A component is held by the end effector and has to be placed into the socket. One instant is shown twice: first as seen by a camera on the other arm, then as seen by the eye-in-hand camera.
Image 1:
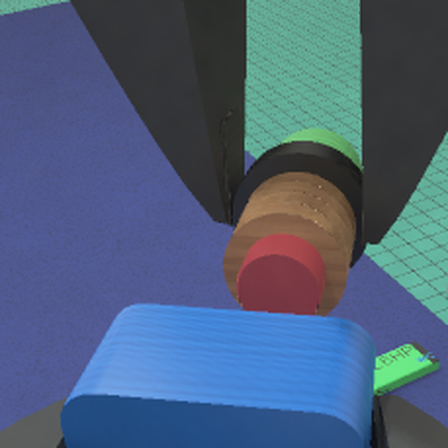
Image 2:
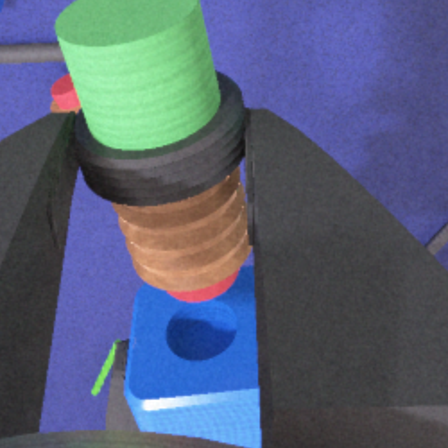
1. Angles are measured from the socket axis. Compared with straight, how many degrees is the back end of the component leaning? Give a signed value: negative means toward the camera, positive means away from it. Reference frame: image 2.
+2°
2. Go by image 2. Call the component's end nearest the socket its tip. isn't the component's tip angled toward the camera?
yes
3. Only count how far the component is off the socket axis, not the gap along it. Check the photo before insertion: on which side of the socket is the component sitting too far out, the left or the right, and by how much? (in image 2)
The right, 3.6 mm
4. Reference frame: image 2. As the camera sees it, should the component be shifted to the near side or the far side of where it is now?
the far side
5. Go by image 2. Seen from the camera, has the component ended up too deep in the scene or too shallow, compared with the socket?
Too shallow
